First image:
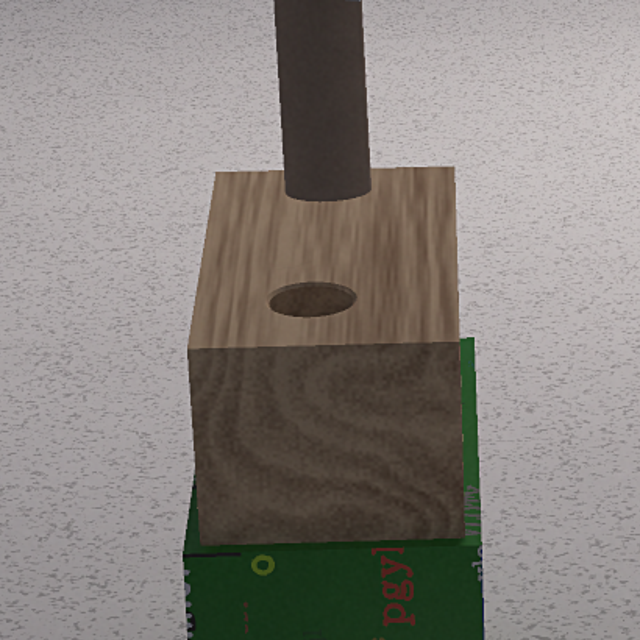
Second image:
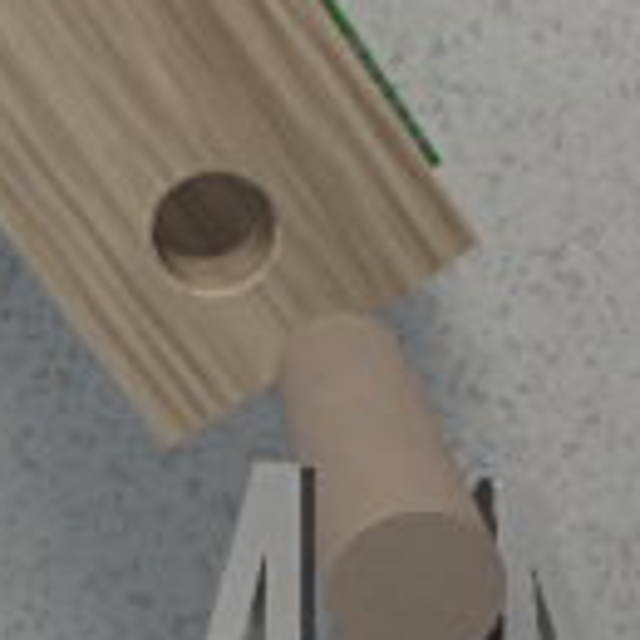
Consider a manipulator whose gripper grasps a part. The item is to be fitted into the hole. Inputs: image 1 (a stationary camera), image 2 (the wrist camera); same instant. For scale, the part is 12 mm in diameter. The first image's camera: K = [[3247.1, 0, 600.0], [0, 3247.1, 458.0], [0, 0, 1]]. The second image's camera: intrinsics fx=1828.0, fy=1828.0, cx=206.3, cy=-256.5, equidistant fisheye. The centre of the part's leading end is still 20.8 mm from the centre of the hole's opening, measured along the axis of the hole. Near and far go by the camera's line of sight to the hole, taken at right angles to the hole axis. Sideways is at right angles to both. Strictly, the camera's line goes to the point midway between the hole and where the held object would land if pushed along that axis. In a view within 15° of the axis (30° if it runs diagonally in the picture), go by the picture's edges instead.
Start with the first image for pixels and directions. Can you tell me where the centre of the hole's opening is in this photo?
(311, 299)

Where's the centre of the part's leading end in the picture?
(328, 190)

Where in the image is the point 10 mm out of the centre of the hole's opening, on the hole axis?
(307, 234)

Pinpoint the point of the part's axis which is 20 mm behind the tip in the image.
(320, 48)

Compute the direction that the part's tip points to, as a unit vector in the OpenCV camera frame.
[0.03, 0.94, 0.34]

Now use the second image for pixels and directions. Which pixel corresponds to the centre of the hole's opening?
(215, 234)

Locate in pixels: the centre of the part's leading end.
(341, 376)

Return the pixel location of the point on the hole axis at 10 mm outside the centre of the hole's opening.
(227, 268)

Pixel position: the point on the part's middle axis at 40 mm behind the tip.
(404, 557)

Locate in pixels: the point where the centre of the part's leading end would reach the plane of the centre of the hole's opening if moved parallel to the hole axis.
(304, 295)

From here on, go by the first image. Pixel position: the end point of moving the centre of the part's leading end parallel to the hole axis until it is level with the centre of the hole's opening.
(334, 327)

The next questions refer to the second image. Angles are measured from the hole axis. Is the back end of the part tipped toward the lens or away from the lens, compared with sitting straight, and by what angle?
Toward the lens, 6°

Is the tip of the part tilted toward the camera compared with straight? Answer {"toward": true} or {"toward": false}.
{"toward": false}

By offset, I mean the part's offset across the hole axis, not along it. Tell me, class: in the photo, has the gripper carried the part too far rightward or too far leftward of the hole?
It has carried it too far rightward.

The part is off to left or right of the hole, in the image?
Right

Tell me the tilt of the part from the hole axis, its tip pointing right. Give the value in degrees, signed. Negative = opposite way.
+2

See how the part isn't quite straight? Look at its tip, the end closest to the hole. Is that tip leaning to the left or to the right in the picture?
Right

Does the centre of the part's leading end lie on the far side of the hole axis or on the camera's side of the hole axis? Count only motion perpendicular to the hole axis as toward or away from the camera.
Far side
